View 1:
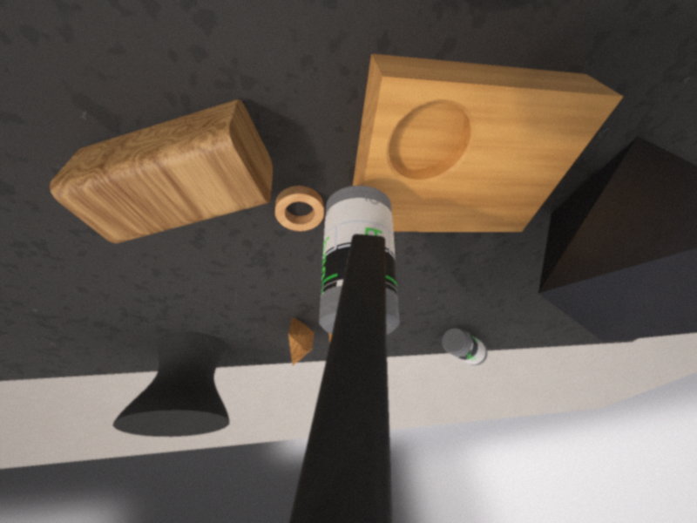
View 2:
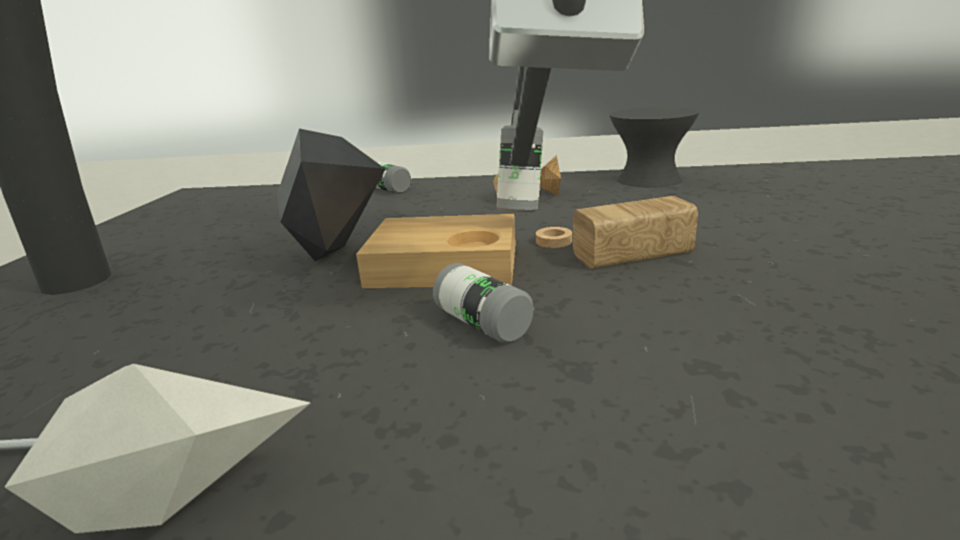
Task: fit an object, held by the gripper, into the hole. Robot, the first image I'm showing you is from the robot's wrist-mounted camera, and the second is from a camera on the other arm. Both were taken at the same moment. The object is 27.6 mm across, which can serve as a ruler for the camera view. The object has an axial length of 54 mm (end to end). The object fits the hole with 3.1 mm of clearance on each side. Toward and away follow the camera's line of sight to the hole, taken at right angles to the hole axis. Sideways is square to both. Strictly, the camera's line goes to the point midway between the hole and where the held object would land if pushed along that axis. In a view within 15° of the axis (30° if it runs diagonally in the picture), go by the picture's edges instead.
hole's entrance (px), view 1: (430,146)
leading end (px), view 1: (358,204)
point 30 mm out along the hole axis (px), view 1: (454,191)
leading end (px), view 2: (516,210)
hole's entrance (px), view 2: (473,237)
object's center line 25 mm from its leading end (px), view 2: (519,172)
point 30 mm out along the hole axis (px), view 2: (469,192)
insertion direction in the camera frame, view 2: [0.07, 0.92, 0.39]
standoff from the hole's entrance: 10.1 mm
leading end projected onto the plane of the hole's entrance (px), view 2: (517,224)
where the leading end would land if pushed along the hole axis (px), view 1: (355,190)

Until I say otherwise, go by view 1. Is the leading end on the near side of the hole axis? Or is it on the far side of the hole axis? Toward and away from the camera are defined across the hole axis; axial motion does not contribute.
far side

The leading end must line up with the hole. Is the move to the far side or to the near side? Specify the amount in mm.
near side, 6.3 mm

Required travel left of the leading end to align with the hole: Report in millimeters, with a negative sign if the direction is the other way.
-35.3

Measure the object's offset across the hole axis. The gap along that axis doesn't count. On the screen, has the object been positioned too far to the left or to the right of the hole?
It has been positioned too far to the left.

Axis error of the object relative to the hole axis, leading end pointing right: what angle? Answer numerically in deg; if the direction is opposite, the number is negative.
11

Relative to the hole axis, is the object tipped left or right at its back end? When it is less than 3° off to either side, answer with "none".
left

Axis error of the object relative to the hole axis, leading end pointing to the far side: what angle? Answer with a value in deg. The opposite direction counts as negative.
-8

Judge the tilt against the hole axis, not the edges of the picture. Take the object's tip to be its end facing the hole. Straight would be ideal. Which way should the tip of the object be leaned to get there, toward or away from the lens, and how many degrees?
Away from the lens, 8°

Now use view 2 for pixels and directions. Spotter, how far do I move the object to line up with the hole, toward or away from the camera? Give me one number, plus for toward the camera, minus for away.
+20.1 mm

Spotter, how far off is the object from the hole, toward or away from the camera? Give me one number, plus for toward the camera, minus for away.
-20.1 mm

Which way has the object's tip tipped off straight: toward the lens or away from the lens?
Toward the lens, by 12°.

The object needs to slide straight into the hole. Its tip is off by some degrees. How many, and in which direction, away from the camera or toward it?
12 degrees, toward the camera.
